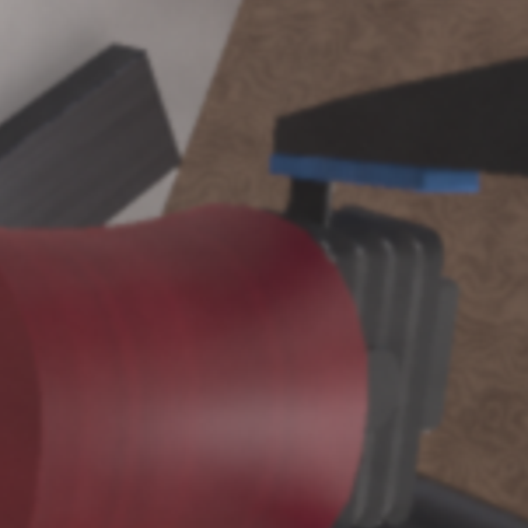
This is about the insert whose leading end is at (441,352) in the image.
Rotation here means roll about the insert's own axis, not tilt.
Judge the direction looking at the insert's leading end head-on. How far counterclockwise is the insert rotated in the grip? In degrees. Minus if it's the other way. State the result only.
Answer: 9

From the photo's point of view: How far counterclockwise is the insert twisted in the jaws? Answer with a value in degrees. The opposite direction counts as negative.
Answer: -9

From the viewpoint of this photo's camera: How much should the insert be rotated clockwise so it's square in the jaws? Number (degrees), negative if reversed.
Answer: -9
